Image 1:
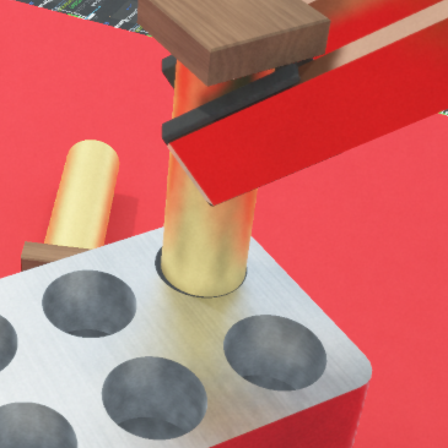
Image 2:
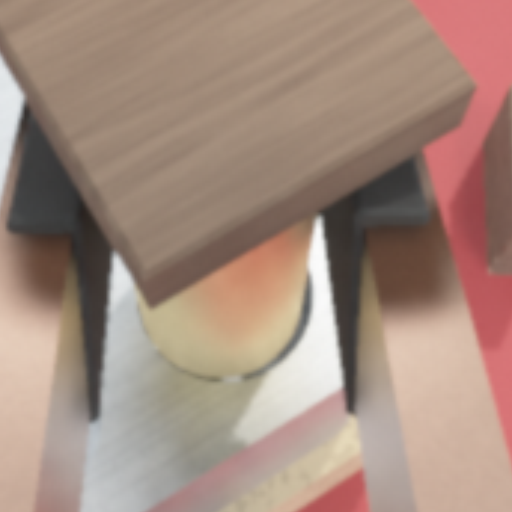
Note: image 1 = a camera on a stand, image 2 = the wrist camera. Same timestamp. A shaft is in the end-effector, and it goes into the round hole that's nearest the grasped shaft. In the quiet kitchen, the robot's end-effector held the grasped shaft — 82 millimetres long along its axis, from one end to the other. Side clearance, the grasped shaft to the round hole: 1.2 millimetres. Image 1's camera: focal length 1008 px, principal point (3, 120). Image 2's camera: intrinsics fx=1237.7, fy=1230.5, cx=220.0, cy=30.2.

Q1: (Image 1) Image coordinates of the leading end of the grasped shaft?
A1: (203, 267)

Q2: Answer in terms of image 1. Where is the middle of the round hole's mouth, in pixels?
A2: (200, 265)

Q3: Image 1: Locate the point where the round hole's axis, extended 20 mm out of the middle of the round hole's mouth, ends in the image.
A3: (206, 210)

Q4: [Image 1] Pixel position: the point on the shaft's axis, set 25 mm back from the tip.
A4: (210, 197)

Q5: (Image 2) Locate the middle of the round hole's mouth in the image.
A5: (225, 292)

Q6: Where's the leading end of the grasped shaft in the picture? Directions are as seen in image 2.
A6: (219, 296)

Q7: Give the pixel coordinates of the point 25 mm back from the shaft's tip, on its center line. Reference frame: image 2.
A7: (218, 241)

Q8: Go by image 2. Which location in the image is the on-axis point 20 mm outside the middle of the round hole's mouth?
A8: (225, 249)

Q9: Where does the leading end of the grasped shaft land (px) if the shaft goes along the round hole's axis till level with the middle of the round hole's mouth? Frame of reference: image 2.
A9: (219, 296)

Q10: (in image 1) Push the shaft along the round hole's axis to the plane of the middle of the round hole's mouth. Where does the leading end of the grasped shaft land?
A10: (203, 267)

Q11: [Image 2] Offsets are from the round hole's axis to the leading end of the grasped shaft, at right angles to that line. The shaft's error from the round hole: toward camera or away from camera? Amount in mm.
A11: Toward camera, 0.6 mm.

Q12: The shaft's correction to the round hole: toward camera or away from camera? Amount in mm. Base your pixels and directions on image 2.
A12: Away from camera, 0.6 mm.

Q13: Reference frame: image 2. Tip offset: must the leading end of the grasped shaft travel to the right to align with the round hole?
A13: yes

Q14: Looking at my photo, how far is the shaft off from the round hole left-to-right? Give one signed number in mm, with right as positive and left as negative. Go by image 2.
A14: -0.8 mm

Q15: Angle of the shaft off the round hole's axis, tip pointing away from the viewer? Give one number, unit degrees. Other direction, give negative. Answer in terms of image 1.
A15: 0.1
